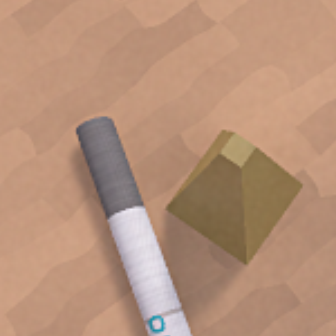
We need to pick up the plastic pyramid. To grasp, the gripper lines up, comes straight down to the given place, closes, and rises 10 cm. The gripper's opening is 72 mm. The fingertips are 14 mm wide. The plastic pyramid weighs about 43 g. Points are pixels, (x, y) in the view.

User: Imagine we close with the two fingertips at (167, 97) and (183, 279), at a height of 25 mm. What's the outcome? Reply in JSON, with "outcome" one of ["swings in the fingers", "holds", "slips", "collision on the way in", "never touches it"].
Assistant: {"outcome": "slips"}
